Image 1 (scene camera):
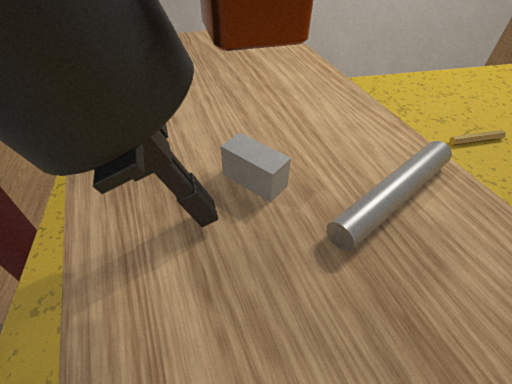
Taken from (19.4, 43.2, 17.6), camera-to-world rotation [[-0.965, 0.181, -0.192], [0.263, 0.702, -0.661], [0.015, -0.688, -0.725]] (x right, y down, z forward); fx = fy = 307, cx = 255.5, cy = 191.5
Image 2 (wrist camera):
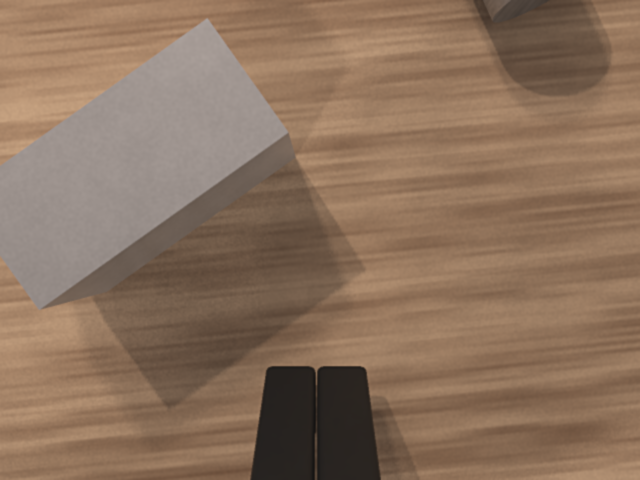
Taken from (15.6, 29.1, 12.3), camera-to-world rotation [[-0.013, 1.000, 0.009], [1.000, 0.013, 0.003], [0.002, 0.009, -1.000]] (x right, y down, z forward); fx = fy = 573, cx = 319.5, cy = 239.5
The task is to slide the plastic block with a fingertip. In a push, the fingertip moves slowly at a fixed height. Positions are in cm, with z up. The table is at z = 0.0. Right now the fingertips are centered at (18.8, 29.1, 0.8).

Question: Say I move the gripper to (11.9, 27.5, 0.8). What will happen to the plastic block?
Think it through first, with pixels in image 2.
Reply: The push goes from (316, 393) to (243, 47).
In image 2, it goes mostly up.
The center of mass is at (150, 174). Projected to the push's height, it's at (160, 177).
The push's line passes right of the center of mass.
Pushing up, right of the center of mass, turns it counterclockwise.
Answer: It slides, and turns counterclockwise by about 45° (seen from above).
